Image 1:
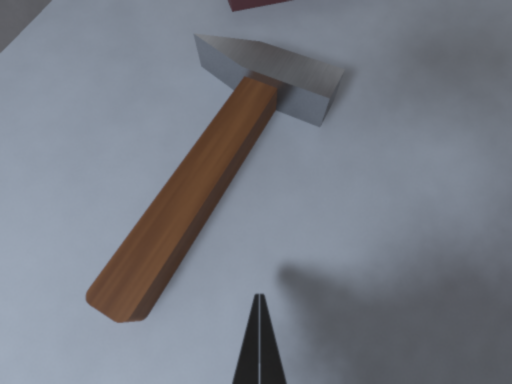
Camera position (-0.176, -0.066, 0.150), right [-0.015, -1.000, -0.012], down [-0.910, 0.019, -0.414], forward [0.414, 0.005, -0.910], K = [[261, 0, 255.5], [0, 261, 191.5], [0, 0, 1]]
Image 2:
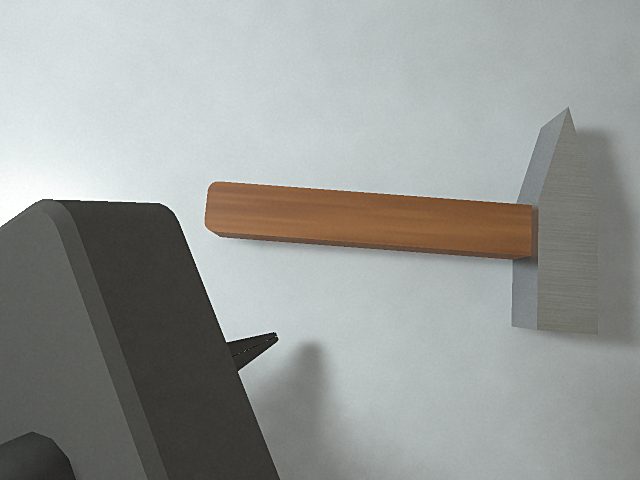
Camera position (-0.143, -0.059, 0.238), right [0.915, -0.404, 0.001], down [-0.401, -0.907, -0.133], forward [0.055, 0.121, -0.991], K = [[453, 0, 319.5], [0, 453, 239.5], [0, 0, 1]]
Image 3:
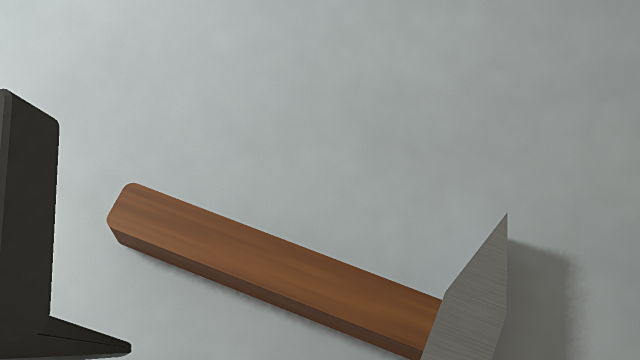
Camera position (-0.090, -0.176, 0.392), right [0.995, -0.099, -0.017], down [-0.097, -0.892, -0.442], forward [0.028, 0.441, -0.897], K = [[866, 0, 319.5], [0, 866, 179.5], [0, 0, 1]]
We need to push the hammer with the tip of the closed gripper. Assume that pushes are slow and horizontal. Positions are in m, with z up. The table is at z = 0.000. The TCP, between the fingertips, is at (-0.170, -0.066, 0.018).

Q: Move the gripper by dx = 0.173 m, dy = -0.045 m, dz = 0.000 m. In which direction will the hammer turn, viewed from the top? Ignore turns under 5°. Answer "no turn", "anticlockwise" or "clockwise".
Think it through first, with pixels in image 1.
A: The push goes from (259, 297) to (314, 45).
In image 1, it goes mostly up.
The center of mass is at (268, 86). Projected to the push's height, it's at (268, 81).
The push's line passes right of the center of mass.
Pushing up, right of the center of mass, turns it counterclockwise.
Answer: anticlockwise

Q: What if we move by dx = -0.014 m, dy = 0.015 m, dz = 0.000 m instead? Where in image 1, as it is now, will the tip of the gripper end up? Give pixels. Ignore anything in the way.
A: (227, 332)
